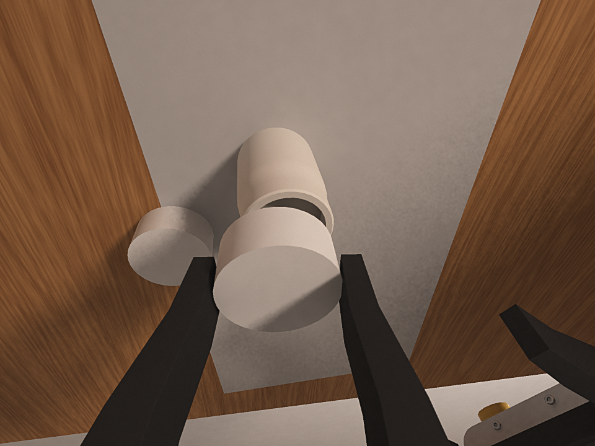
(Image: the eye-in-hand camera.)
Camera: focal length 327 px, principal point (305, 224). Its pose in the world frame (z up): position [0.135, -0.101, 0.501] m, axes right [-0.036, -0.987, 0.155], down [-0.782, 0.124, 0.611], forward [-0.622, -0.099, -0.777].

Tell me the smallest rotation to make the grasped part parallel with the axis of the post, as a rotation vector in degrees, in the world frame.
[3, 0, 0]

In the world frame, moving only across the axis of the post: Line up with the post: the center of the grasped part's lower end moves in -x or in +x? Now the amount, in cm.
0.3 cm +x

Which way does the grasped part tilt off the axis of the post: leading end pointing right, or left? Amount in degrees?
3° right

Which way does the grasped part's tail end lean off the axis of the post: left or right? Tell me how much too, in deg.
3° left

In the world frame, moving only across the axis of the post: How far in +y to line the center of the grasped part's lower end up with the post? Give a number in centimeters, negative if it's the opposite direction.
-0.6

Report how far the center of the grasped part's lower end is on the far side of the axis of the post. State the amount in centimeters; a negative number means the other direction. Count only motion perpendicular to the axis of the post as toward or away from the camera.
0.2

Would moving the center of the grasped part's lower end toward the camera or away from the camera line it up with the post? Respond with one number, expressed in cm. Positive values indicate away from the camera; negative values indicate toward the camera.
-0.2

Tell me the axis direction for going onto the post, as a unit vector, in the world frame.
[0.00, 0.00, -1.00]

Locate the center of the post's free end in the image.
(288, 230)

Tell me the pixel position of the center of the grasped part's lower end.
(277, 252)

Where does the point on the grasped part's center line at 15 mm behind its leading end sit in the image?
(278, 277)

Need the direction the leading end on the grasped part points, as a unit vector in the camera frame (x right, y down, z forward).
[-0.11, -0.61, 0.78]

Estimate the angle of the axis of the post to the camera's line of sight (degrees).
39

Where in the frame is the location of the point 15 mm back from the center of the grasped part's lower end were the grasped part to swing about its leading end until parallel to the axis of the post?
(280, 277)

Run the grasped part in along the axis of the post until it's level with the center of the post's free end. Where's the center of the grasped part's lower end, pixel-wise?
(274, 236)
